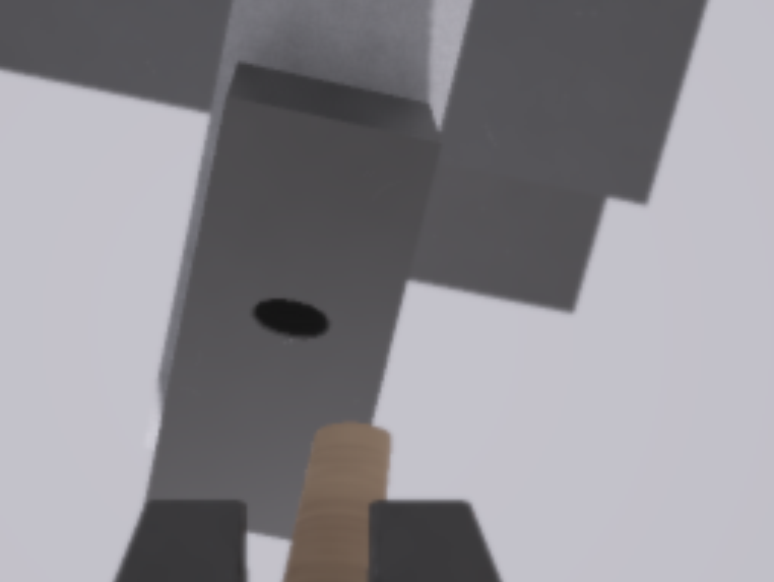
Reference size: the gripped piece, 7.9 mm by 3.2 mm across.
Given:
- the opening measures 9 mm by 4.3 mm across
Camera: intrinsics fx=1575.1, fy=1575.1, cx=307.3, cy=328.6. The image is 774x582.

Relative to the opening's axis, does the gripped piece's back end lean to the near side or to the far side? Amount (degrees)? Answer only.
1 degree to the near side

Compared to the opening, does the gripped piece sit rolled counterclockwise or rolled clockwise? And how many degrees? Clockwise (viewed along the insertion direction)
12 degrees counterclockwise

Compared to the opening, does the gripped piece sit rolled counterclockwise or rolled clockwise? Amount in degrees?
12 degrees counterclockwise

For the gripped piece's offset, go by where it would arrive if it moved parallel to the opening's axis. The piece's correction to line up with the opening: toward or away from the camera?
Toward

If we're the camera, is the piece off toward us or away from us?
away from us

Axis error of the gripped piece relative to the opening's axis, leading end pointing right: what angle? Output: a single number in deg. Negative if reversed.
4

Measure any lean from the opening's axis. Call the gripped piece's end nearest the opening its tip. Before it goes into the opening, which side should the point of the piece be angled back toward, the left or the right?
It should be angled back toward the left.

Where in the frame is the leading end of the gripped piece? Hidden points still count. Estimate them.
(353, 435)

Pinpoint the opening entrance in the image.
(290, 318)

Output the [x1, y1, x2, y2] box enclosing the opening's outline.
[253, 299, 327, 336]

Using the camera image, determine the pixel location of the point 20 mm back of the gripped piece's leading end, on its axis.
(340, 517)

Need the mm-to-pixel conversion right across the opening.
8.4

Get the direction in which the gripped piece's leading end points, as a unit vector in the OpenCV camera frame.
[0.09, -0.31, 0.95]

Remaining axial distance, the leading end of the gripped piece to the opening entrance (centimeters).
2.91 cm

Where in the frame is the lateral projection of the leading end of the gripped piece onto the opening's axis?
(284, 409)

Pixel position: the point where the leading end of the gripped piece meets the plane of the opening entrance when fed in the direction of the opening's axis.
(350, 340)

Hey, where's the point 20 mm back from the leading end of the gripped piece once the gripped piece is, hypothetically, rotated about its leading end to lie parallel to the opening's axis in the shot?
(356, 521)
